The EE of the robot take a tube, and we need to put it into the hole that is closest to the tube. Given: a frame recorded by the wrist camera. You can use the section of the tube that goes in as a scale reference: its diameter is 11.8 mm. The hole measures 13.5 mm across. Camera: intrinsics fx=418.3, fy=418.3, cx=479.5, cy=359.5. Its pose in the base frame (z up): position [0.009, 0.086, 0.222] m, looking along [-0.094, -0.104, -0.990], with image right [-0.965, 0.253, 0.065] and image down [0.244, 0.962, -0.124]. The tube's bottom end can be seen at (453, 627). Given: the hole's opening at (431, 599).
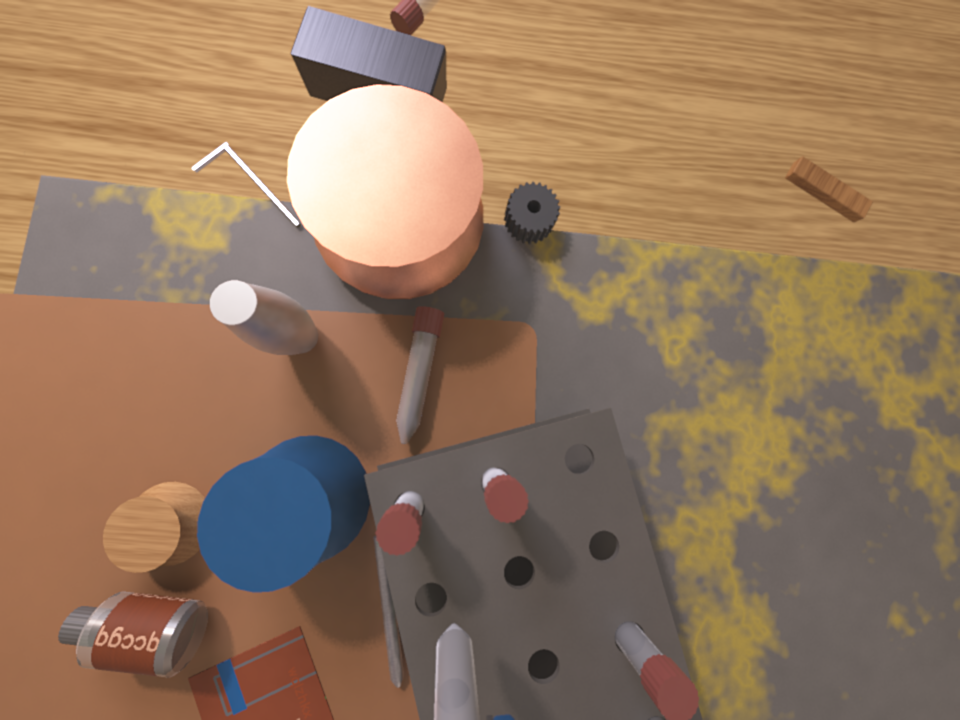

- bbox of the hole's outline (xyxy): [414, 582, 447, 616]
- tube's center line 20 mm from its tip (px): (455, 667)
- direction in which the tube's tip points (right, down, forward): [-0.08, 0.04, 1.00]
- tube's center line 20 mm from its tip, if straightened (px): (454, 661)
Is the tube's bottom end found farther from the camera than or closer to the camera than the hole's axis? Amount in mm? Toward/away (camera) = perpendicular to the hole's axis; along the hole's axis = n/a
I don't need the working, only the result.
2.7 mm closer
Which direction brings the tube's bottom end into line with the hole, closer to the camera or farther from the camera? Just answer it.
farther
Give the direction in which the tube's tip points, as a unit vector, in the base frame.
[-0.01, -0.09, -1.00]
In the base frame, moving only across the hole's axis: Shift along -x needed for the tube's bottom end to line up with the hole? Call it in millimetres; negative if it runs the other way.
-9.7
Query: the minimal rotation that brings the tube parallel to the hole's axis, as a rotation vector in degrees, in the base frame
[5, 0, 0]
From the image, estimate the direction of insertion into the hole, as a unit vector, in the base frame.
[0.00, 0.00, -1.00]
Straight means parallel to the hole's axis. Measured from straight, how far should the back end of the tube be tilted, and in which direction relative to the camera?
5°, toward the camera
